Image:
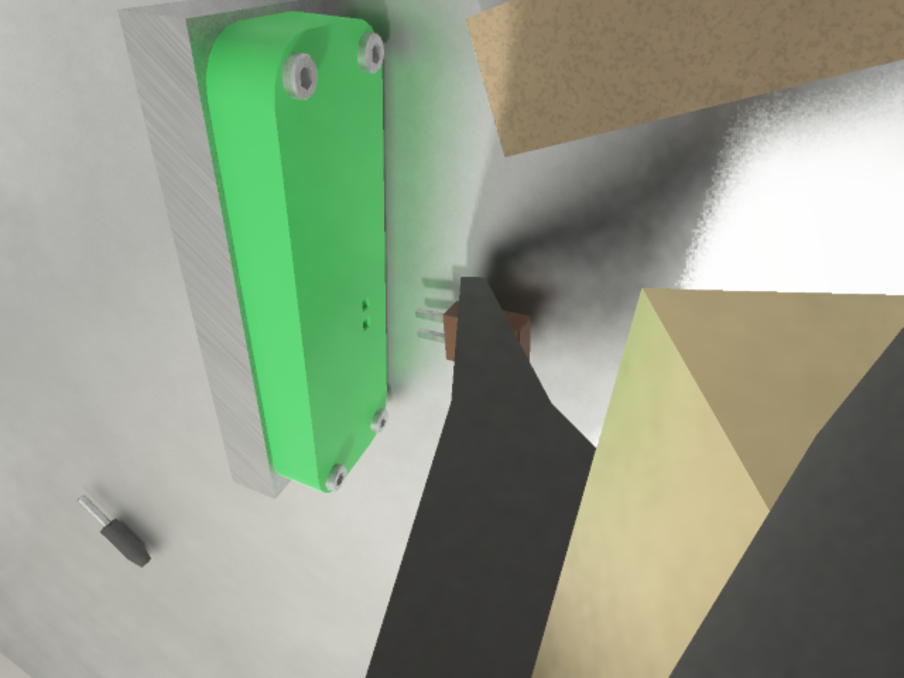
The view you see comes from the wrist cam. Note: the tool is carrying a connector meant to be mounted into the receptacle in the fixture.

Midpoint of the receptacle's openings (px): [366, 314]
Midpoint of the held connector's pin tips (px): [418, 322]
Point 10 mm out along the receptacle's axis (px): [407, 326]
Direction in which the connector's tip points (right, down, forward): [-0.88, -0.21, 0.43]
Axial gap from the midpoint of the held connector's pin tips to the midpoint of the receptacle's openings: 0.0107 m
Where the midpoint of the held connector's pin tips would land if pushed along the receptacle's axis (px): [374, 309]
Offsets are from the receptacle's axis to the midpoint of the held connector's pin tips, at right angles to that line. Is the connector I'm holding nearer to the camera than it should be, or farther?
It's farther than it should be.
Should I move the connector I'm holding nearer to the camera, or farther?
I should move it nearer.
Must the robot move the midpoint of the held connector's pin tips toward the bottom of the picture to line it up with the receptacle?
Yes
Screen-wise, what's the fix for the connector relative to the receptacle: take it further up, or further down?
Take it further down on the screen.
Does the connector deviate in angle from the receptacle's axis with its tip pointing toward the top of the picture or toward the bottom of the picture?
Down
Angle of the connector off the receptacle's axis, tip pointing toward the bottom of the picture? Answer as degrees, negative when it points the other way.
2.6
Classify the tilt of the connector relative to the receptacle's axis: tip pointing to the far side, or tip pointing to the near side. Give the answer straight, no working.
Far side
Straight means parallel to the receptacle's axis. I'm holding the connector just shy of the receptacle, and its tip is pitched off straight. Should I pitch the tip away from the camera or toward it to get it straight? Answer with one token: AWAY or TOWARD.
TOWARD
